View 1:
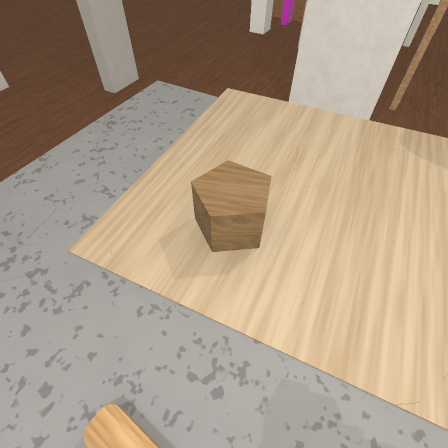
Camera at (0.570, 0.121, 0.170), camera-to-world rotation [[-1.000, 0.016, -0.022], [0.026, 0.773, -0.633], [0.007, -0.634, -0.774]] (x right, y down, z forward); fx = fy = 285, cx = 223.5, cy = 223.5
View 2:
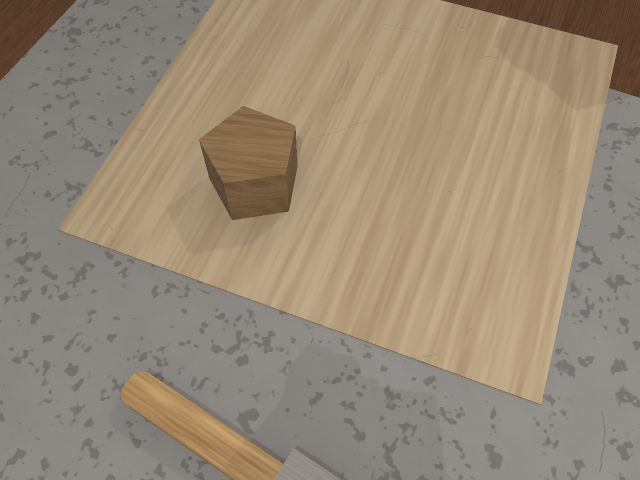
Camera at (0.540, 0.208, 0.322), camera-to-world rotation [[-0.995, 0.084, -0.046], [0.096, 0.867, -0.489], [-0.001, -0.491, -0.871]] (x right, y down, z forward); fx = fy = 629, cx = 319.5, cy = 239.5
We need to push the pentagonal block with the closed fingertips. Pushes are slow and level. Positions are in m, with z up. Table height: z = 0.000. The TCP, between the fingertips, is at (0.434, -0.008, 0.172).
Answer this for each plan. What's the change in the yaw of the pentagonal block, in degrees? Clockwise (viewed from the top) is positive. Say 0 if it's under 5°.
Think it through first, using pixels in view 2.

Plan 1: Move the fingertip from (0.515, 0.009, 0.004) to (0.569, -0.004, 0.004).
Center of mass: (252, 165)
Path: (331, 209) to (240, 199)
Looking along the push, its line passes 0.015 m left of the center of mass.
Pushing on the left turns it clockwise.
Answer: 46
